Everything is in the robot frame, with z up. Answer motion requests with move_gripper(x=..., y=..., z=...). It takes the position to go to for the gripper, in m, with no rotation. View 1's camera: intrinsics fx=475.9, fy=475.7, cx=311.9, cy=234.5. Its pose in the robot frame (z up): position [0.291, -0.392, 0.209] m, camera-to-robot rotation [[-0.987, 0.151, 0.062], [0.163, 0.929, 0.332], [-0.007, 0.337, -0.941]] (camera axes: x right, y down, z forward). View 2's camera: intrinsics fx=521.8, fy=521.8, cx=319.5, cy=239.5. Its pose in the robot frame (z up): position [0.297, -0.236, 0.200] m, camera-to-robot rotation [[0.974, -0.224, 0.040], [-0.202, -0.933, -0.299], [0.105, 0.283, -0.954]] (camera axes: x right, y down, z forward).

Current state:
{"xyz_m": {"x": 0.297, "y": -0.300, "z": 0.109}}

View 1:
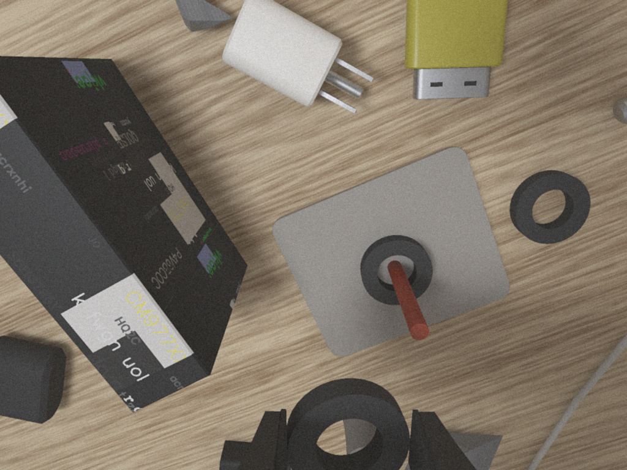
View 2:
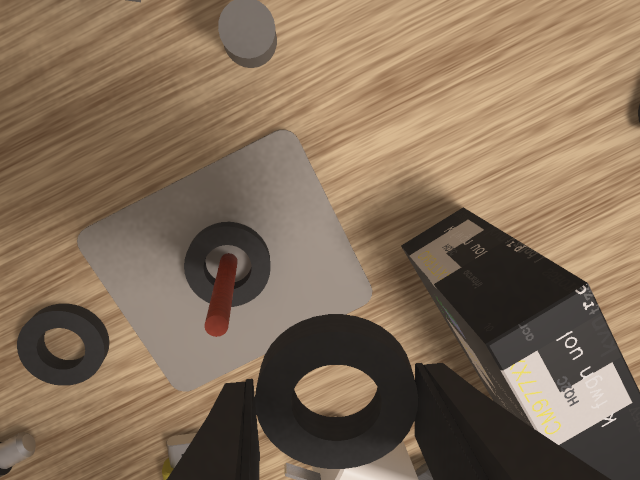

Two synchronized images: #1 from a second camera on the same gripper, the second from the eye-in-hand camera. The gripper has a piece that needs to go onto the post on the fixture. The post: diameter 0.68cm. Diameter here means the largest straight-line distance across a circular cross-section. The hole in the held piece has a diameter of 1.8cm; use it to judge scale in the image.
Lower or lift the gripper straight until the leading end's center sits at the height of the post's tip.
move_gripper(x=0.297, y=-0.300, z=0.067)
